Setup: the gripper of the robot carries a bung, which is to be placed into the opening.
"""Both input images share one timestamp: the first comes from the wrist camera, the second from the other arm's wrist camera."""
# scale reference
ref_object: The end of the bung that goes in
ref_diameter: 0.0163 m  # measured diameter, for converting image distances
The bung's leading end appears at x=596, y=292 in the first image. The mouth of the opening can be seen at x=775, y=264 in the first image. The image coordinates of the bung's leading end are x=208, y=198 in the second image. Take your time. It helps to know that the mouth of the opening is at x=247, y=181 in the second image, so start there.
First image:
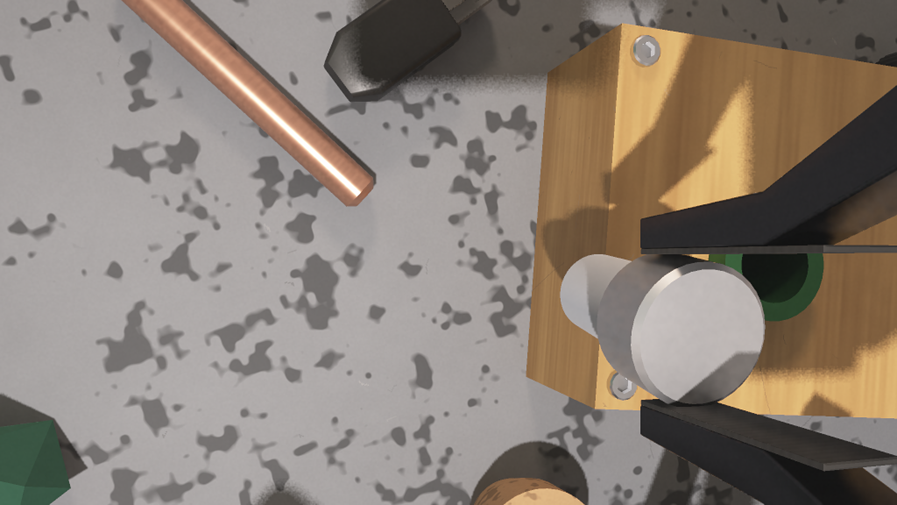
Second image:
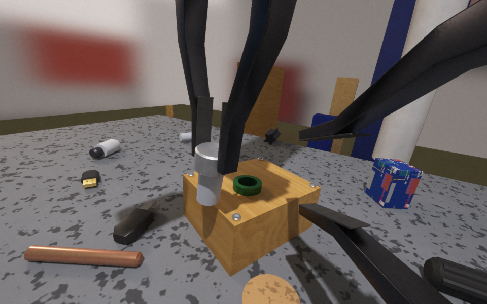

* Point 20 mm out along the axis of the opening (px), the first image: x=845, y=265
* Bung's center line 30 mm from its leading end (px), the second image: x=213, y=160
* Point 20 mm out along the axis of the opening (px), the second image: x=249, y=159
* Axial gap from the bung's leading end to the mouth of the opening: 2.2 mm
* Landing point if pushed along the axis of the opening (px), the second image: x=207, y=201
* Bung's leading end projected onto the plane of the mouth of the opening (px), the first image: x=591, y=291
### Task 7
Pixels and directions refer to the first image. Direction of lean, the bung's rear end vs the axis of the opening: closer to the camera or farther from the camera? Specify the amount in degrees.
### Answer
Farther, 0.8 degrees
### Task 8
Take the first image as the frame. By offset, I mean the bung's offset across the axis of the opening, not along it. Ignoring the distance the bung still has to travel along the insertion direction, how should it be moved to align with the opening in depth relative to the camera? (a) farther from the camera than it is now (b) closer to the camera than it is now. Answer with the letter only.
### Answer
a
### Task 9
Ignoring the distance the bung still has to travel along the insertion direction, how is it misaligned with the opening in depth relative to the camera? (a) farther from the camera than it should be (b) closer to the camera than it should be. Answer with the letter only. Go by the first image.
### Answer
b
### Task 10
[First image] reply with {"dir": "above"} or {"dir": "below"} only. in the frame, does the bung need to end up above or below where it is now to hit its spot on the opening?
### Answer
{"dir": "above"}
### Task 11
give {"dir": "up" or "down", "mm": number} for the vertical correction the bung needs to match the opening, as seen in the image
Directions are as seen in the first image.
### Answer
{"dir": "up", "mm": 7.5}
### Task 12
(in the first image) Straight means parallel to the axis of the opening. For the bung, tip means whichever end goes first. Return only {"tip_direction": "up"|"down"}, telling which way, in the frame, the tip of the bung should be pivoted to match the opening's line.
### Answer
{"tip_direction": "down"}
